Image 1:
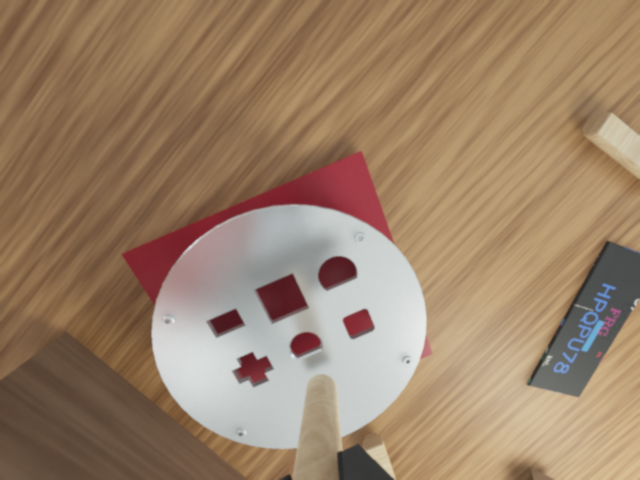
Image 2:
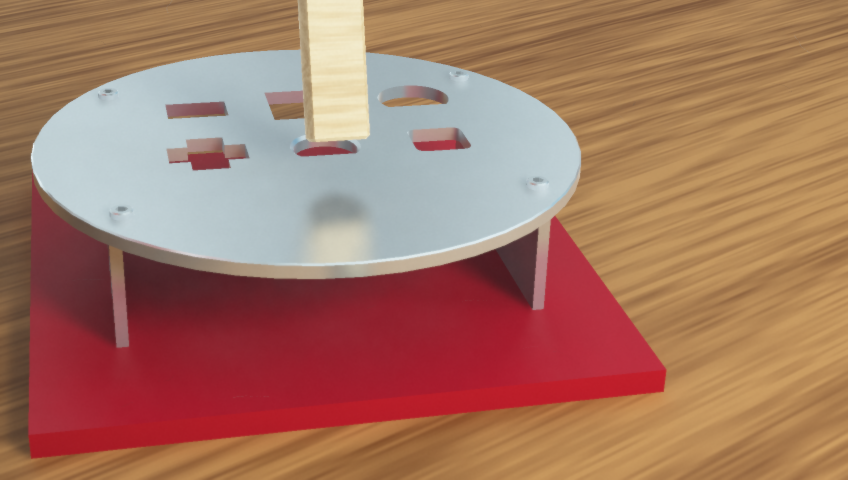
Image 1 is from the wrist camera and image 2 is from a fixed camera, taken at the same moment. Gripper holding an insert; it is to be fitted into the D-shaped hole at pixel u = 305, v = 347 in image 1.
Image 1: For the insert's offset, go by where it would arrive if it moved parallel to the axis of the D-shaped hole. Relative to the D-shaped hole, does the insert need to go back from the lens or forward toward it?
Forward toward the lens, 19.2 mm.
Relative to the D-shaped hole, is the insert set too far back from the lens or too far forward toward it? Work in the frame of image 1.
Too far back from the lens, 19.2 mm.
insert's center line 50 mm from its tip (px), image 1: (319, 455)
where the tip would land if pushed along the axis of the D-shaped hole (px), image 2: (337, 176)
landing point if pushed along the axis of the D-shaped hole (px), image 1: (319, 375)
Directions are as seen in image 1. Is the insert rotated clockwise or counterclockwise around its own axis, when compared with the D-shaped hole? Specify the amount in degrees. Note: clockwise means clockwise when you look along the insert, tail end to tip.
counterclockwise, 0.9 deg
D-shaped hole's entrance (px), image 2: (325, 146)
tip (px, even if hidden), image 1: (321, 389)
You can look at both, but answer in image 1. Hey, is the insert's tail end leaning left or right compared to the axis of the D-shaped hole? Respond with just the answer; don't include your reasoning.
left
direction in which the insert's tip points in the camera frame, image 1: [0.02, 0.07, 1.00]
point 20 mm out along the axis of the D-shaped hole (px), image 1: (308, 373)
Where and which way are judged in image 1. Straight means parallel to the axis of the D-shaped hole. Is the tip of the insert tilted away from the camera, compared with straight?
Yes
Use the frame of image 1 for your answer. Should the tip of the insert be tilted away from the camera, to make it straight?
No
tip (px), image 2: (337, 139)
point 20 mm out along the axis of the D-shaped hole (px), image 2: (325, 74)
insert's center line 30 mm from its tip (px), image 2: (331, 17)
